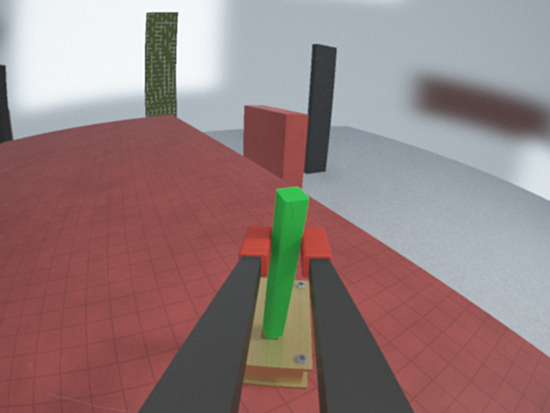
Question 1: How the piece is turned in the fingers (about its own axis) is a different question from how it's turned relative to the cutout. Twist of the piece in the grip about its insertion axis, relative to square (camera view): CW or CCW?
CCW
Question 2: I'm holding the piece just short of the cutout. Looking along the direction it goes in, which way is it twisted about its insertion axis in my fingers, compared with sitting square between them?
Counterclockwise
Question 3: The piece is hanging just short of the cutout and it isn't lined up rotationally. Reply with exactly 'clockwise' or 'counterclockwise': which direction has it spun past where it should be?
counterclockwise
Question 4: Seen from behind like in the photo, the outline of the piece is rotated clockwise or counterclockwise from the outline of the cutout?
counterclockwise
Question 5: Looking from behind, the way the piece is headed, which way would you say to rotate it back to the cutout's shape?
Clockwise.
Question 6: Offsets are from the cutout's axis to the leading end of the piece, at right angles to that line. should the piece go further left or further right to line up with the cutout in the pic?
further left
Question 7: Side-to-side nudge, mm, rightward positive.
-1.3 mm
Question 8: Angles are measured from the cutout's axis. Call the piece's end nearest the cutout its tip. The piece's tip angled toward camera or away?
away
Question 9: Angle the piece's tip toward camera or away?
toward
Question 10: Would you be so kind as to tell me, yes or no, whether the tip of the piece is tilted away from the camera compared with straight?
Yes
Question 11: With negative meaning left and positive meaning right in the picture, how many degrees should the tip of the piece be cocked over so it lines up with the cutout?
2°
